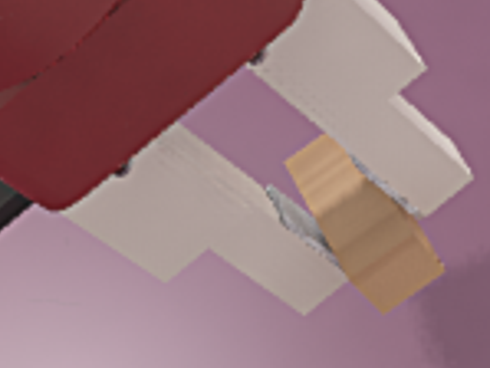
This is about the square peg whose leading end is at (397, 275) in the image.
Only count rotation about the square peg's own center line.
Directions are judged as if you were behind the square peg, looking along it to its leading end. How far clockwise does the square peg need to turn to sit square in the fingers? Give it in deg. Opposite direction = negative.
6
